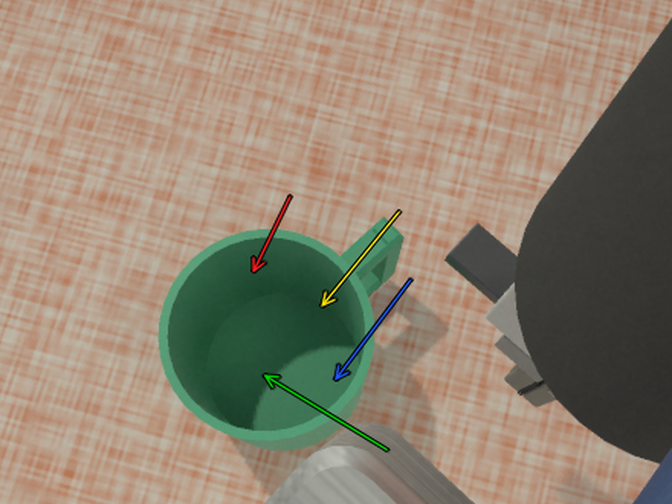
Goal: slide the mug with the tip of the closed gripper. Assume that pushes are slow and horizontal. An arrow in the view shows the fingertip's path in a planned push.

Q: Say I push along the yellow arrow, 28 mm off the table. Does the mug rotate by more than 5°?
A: No
